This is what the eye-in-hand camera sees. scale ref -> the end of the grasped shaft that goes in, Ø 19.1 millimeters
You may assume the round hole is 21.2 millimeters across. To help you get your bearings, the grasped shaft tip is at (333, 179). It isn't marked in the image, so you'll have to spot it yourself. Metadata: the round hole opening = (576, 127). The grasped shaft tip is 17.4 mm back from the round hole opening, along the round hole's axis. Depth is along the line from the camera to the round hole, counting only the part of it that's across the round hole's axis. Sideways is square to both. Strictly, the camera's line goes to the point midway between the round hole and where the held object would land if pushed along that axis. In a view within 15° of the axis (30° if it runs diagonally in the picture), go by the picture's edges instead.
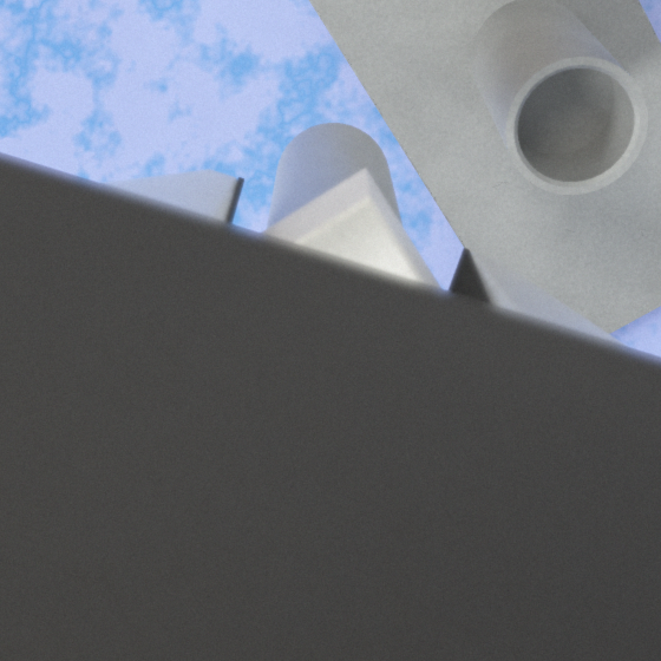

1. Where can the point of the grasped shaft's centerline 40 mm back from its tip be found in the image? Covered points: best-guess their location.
(334, 240)
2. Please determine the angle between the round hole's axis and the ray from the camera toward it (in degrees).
20°
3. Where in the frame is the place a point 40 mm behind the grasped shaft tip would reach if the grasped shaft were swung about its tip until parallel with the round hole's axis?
(339, 273)
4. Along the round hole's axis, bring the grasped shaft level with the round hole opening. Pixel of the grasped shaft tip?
(331, 147)
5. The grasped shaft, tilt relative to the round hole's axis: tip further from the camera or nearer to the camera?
further
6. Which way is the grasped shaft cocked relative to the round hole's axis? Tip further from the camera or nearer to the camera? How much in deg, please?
further, 7°
